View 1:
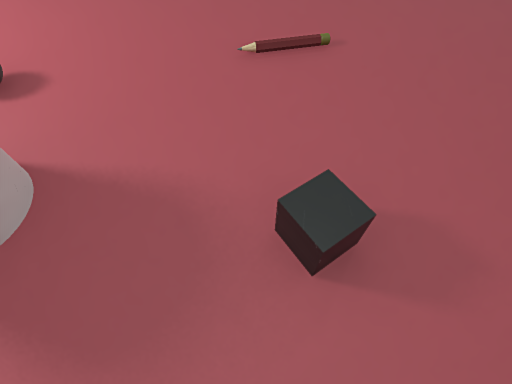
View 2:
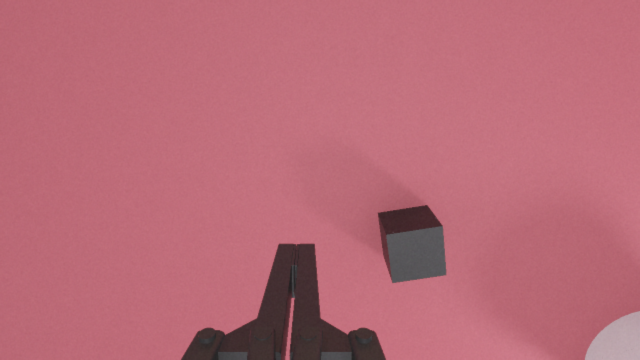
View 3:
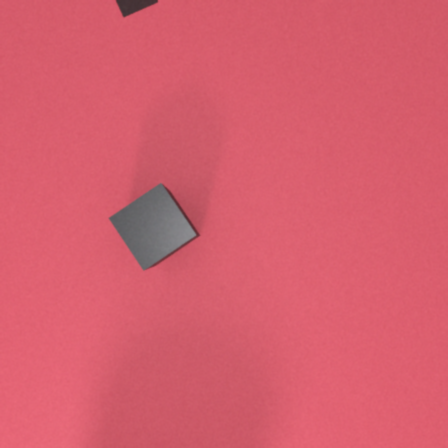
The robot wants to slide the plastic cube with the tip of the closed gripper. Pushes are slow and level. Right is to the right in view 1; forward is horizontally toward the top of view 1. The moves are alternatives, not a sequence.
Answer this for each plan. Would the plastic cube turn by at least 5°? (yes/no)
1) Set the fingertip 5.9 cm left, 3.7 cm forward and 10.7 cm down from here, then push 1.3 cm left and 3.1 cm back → yes
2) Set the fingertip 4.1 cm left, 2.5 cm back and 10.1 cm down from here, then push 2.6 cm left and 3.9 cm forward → yes
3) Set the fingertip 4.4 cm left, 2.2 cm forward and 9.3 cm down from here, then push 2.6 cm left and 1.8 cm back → yes
